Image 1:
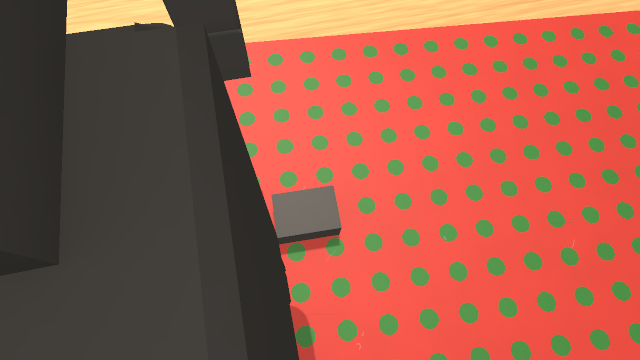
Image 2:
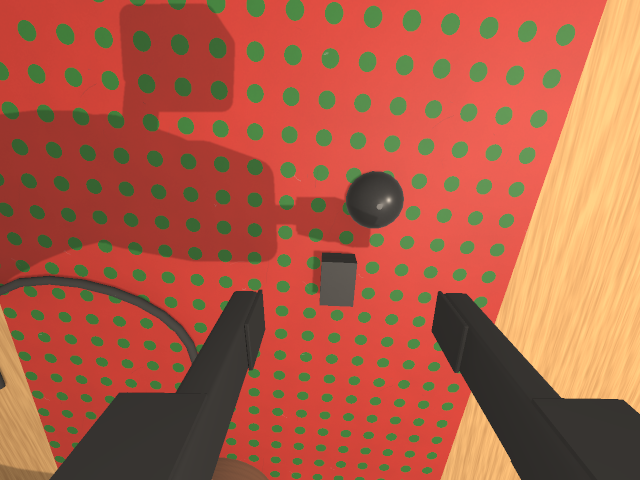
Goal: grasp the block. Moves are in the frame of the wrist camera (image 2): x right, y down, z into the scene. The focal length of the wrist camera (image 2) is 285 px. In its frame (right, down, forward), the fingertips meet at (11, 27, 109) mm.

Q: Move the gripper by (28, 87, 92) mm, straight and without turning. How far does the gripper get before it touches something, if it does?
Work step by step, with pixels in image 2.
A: Path of the gripper's tip: (348, 310) to (375, 401)
Height above the table: 73 mm to 15 mm
Nothing is in the way.
Answer: All the way
